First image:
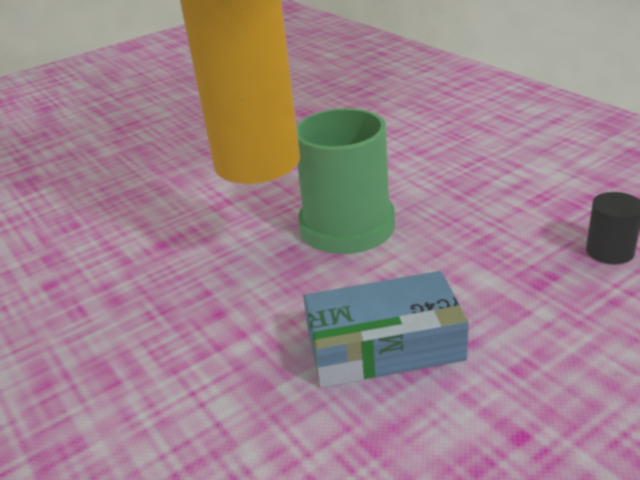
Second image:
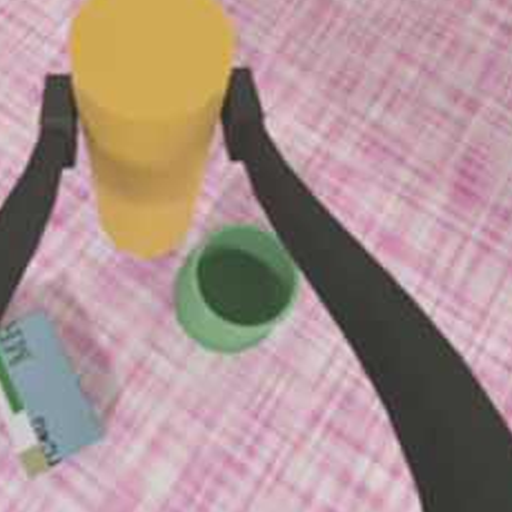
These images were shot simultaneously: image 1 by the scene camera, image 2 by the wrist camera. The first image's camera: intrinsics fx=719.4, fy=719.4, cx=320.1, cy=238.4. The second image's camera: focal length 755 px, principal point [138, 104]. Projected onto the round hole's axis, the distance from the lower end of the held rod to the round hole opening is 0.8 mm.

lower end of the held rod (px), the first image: [256, 160]
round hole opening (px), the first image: [339, 127]
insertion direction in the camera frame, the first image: [0.09, 0.82, 0.56]
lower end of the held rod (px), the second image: [146, 209]
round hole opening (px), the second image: [245, 275]
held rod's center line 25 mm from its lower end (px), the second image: [146, 186]
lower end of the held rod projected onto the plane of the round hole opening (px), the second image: [145, 210]
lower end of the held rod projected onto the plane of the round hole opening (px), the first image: [257, 162]
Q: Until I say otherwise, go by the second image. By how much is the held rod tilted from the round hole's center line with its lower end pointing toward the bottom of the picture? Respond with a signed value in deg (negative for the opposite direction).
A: -1
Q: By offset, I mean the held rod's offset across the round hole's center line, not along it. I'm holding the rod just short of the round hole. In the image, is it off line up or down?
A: up
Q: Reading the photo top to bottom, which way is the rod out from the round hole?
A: Toward the top
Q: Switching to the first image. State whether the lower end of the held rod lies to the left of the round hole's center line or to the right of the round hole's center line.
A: left
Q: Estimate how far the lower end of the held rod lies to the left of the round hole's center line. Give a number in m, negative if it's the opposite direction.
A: 0.0294
